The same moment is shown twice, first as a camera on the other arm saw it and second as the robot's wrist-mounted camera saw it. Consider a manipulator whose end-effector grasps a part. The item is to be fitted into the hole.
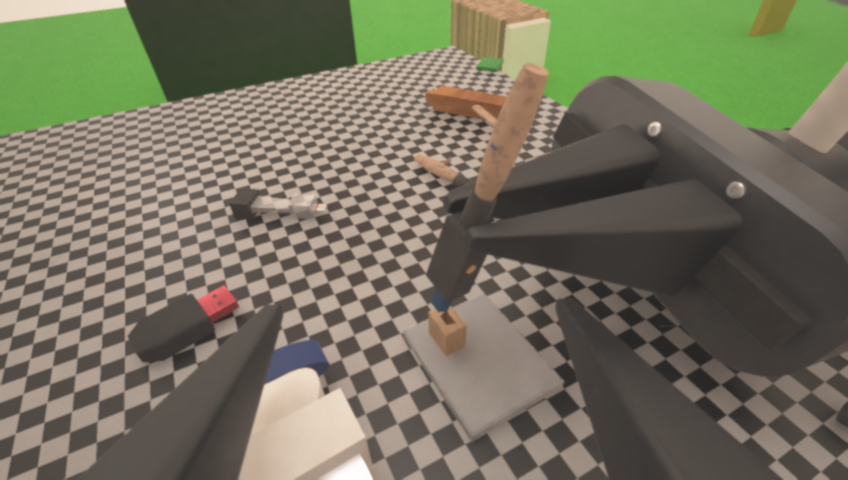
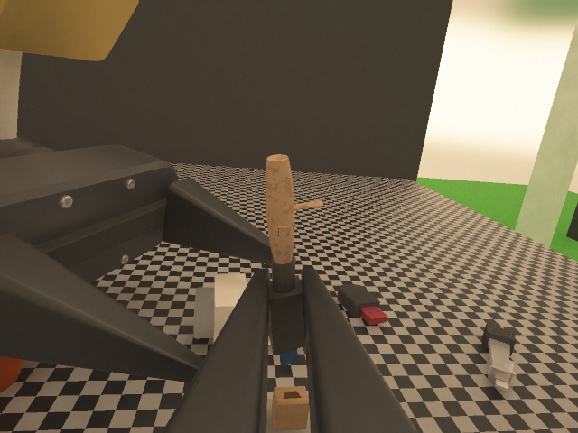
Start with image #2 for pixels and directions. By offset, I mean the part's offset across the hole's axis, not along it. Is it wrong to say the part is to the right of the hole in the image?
Yes

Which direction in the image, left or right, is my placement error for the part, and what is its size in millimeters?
Left, 2.7 mm

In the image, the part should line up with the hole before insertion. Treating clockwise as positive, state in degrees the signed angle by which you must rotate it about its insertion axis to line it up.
+6°

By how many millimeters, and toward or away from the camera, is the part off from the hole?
4.2 mm away from the camera.

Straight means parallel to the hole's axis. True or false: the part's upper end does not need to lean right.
false

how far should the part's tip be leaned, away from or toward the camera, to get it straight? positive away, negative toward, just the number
-14°

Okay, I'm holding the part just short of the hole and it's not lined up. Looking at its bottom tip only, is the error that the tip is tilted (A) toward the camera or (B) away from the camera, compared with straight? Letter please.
B

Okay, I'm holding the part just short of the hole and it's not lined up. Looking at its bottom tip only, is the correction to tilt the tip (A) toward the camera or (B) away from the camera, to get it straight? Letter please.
A
